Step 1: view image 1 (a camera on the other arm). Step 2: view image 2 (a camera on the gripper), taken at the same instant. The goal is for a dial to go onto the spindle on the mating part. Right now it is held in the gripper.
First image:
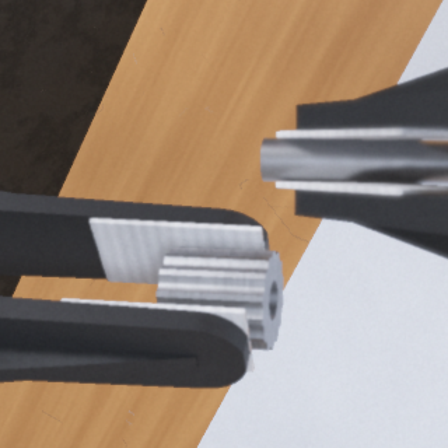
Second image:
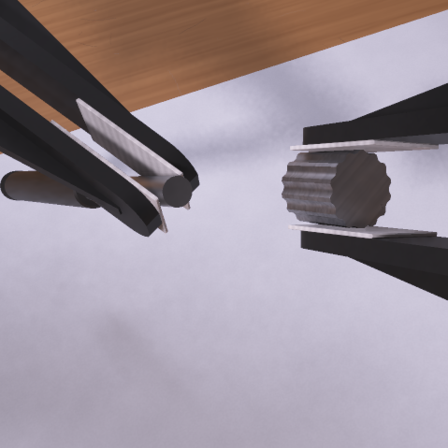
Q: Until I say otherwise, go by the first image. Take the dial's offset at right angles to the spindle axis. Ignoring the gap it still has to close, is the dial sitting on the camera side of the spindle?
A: No
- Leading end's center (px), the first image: (273, 300)
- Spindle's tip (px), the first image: (264, 159)
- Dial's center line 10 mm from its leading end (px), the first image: (217, 297)
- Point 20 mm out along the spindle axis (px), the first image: (137, 157)
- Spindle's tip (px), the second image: (177, 191)
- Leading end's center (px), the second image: (311, 186)
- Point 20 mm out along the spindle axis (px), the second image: (222, 193)
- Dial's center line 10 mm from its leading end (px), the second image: (337, 188)
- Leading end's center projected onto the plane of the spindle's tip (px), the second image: (306, 186)
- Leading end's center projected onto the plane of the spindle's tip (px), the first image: (285, 300)
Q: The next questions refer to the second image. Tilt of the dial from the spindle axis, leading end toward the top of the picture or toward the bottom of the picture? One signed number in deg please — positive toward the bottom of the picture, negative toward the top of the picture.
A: -2
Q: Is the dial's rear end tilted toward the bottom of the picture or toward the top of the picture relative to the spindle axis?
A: Down
